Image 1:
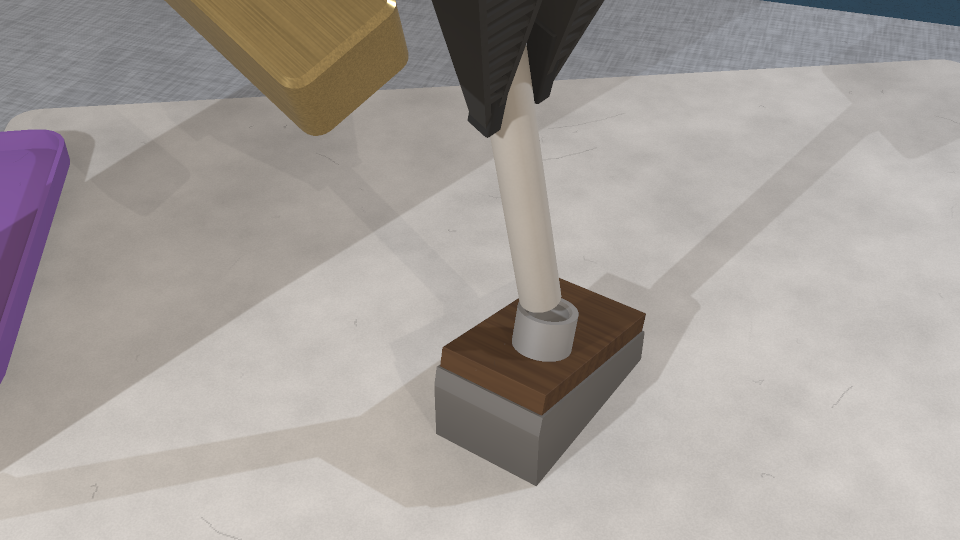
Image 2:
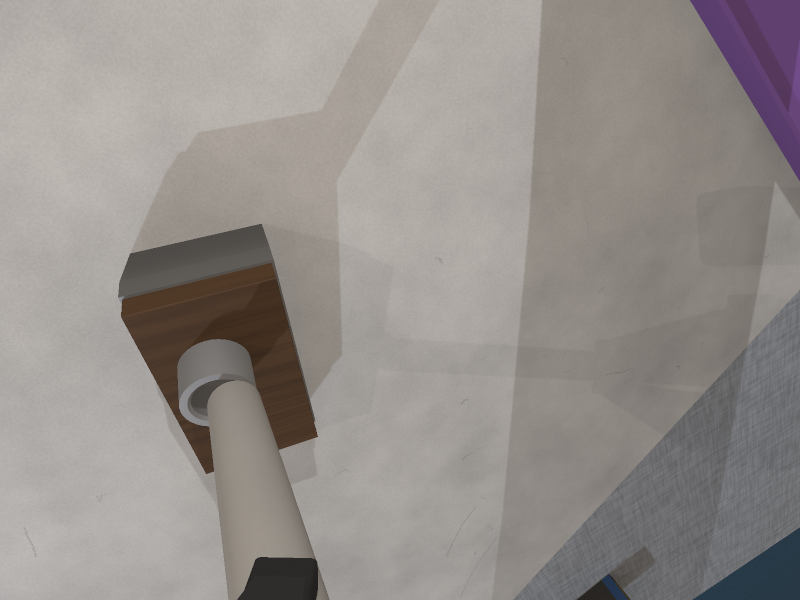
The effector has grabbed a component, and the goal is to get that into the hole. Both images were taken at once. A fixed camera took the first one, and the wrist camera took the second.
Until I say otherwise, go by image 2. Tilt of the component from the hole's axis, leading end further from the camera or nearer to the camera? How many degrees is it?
22° further
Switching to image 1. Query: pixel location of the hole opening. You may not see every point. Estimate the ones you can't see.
[548, 309]
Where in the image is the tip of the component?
[540, 297]
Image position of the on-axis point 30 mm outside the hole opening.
[561, 236]
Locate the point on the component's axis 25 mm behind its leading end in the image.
[532, 247]
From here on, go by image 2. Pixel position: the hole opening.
[219, 400]
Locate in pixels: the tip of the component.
[234, 404]
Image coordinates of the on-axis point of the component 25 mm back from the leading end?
[244, 446]
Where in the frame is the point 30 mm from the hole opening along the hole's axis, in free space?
[229, 485]
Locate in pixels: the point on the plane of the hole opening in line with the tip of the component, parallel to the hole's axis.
[233, 397]
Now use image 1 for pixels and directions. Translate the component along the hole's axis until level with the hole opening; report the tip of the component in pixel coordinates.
[538, 304]
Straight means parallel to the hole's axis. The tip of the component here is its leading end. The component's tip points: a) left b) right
b
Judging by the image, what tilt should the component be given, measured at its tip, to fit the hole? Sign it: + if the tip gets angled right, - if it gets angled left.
-14°
